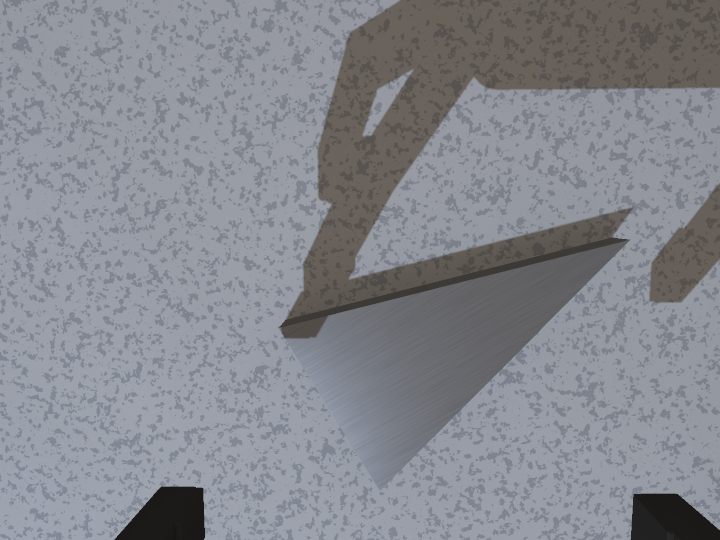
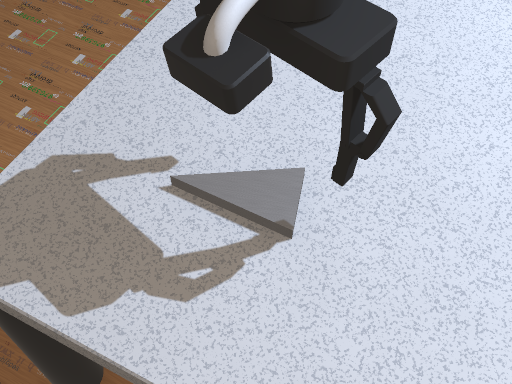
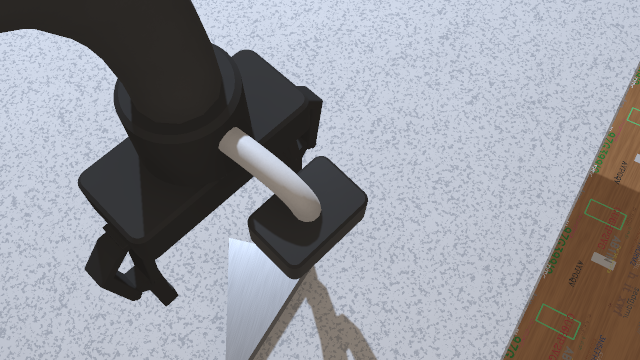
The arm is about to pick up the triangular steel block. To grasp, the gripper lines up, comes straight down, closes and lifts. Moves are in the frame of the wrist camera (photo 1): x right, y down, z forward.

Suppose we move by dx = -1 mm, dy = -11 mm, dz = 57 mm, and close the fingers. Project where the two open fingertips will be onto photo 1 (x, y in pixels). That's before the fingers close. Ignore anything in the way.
(249, 407) and (545, 410)

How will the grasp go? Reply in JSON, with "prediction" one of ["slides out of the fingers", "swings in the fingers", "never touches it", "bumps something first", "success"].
{"prediction": "slides out of the fingers"}
